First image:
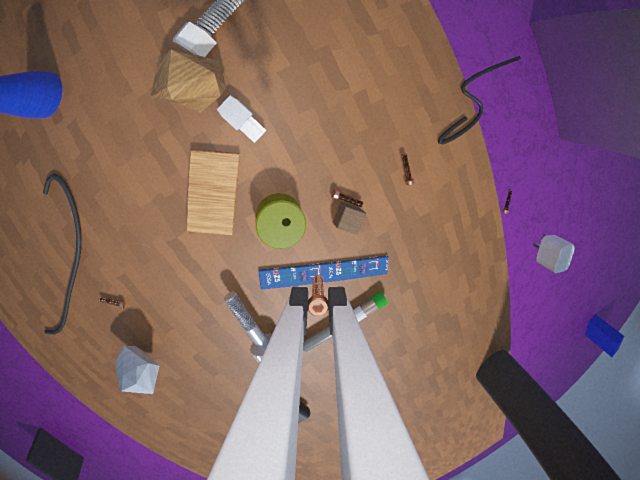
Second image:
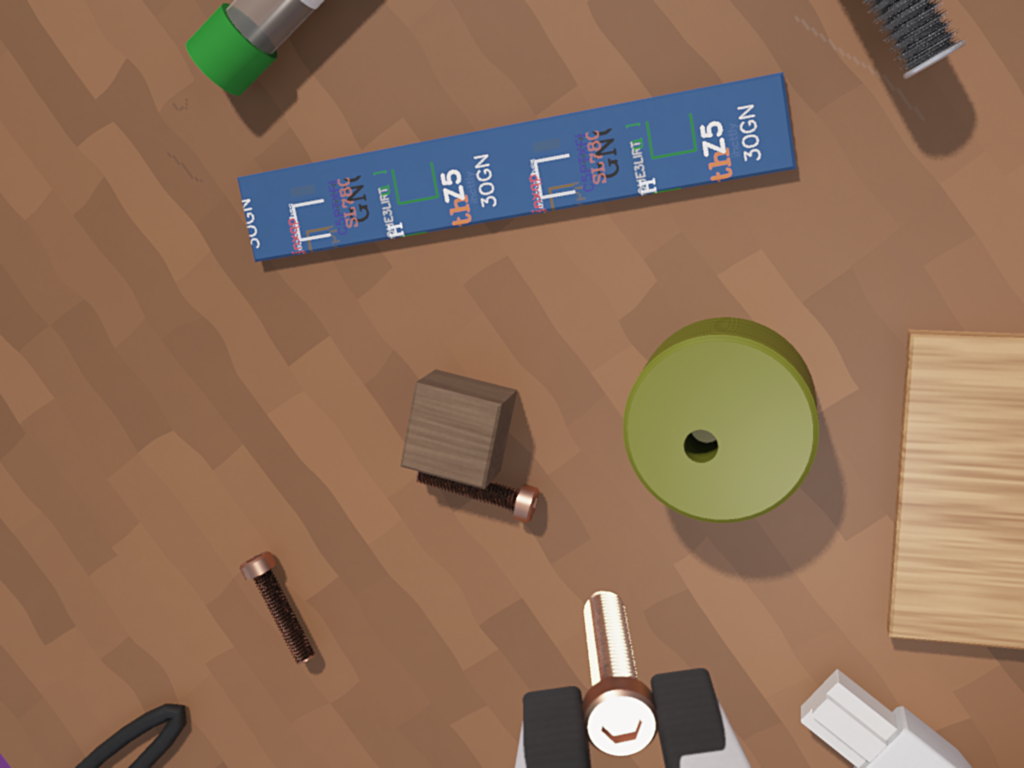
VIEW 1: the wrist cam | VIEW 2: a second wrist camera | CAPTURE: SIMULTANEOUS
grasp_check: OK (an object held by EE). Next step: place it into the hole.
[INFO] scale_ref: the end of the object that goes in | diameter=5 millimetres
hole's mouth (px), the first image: (286, 222)
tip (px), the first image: (318, 279)
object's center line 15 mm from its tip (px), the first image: (318, 294)
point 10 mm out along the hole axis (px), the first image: (287, 227)
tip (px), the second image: (604, 607)
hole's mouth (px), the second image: (700, 446)
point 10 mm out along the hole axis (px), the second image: (696, 460)
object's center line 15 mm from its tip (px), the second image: (613, 670)
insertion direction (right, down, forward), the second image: [0.22, -0.20, 0.95]
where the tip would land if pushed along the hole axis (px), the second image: (667, 447)
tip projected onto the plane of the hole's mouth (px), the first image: (295, 222)
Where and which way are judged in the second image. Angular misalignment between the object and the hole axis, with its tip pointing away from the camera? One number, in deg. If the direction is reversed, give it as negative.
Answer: -1
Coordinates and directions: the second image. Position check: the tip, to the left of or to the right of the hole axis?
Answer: left
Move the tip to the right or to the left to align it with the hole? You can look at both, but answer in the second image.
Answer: right
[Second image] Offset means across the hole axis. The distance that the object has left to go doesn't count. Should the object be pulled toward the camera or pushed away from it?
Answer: pulled
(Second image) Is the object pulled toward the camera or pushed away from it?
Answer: pushed
